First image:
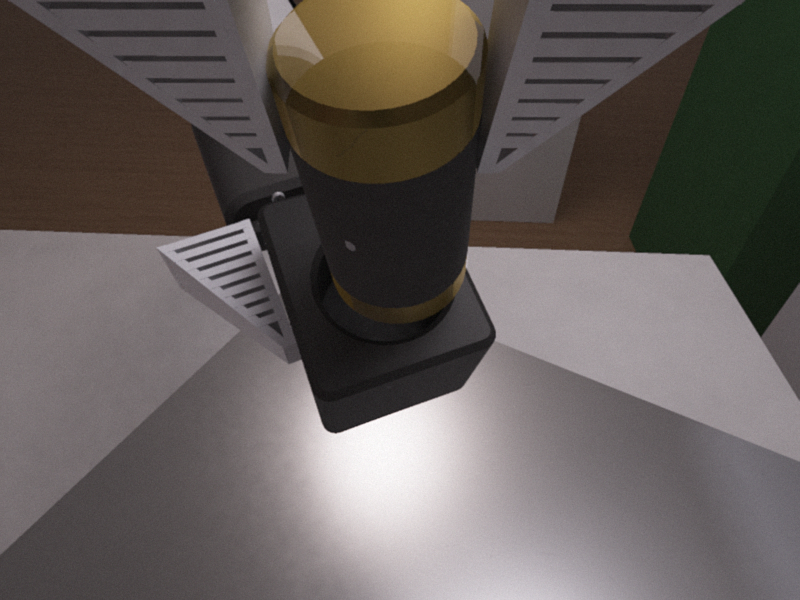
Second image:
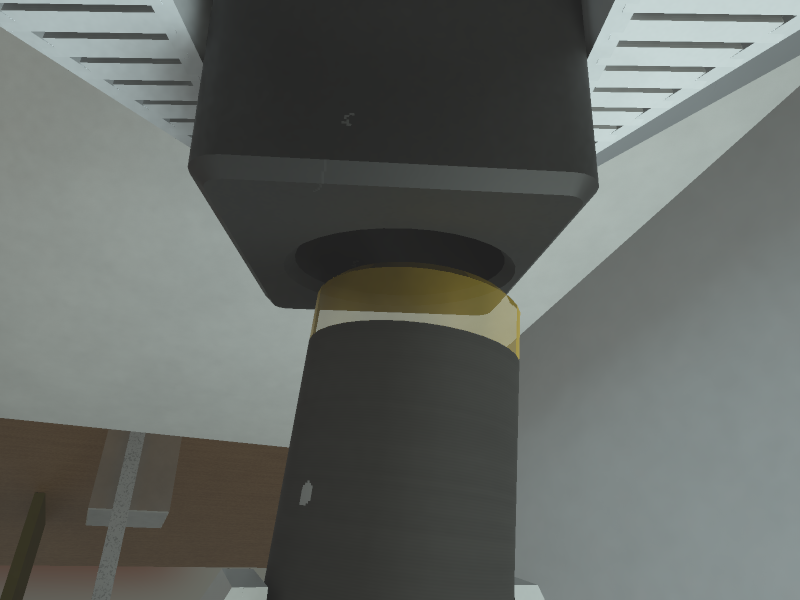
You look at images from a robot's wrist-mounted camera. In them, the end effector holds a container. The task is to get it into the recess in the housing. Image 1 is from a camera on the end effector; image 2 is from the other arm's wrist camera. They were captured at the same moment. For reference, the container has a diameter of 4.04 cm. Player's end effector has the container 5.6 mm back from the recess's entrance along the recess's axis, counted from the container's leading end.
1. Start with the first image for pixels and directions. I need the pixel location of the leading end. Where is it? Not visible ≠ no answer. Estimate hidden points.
[398, 266]
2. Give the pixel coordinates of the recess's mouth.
[384, 275]
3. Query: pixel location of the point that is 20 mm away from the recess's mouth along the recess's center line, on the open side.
[387, 243]
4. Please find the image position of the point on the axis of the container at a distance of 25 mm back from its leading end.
[393, 216]
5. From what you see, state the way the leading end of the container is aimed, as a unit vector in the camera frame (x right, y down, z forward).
[0.06, 0.47, 0.88]
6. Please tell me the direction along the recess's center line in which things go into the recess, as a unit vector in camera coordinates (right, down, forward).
[-0.07, 0.41, 0.91]
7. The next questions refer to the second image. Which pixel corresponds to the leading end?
[418, 303]
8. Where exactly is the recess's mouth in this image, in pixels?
[399, 274]
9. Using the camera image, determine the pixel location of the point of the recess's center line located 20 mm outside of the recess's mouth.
[397, 373]
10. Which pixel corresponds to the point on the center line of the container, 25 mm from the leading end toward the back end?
[405, 427]
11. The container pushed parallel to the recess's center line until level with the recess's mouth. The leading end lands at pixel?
[418, 277]
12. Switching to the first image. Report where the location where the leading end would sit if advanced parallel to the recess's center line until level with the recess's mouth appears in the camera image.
[397, 275]
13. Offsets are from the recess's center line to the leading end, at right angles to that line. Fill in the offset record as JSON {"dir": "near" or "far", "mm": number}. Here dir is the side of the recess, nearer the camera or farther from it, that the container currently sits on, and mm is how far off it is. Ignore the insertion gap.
{"dir": "far", "mm": 1}
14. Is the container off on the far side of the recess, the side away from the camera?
Yes
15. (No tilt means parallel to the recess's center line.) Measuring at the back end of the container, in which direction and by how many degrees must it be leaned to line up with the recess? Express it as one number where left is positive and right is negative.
-8°
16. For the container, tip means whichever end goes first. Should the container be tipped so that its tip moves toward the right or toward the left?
Its tip should move toward the left.
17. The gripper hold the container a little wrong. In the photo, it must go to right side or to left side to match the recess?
Left side
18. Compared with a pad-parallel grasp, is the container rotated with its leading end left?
no
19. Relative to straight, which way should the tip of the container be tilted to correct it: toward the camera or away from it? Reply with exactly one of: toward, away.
away
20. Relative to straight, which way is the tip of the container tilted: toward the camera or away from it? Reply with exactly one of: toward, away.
toward
